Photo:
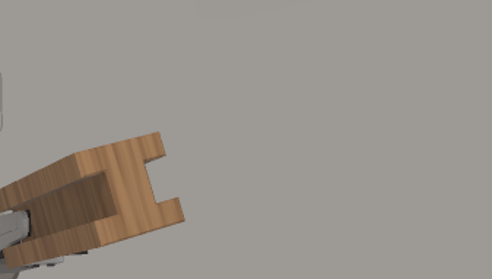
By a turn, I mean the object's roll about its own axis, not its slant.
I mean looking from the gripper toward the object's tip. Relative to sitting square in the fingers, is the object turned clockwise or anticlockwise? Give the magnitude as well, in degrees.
Clockwise, 13°
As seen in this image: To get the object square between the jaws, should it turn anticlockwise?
No
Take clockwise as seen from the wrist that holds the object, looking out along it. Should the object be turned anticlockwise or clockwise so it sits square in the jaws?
Anticlockwise
